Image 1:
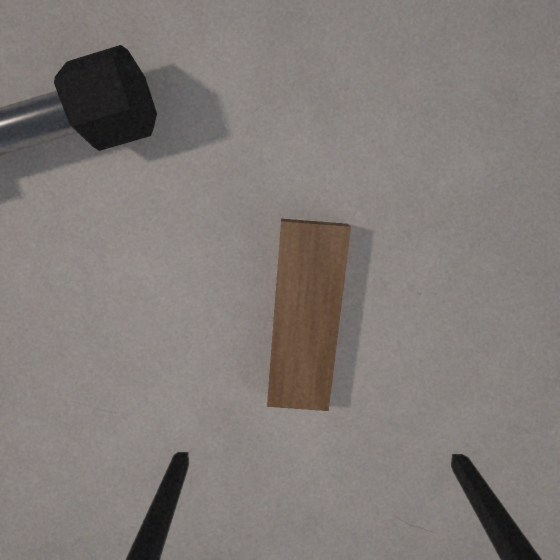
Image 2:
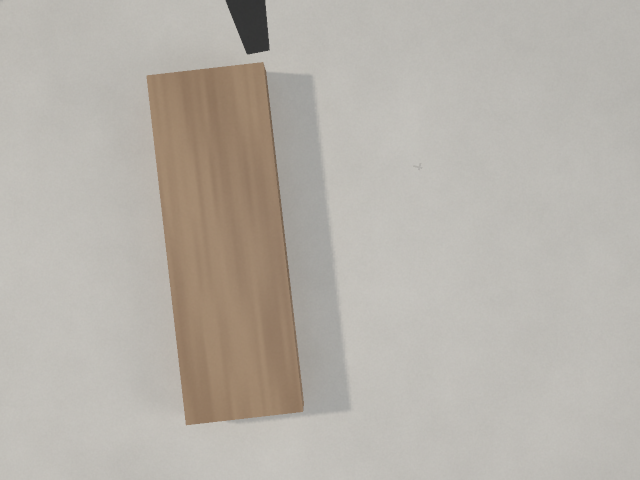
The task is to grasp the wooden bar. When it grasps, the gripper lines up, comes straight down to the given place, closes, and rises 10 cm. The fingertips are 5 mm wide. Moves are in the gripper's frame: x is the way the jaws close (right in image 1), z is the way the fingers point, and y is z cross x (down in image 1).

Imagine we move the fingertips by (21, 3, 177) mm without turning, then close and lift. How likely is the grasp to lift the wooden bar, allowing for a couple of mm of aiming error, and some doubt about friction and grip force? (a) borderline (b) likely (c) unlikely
a

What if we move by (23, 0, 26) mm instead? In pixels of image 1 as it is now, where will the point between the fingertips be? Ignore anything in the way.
(382, 406)

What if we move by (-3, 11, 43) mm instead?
(301, 405)
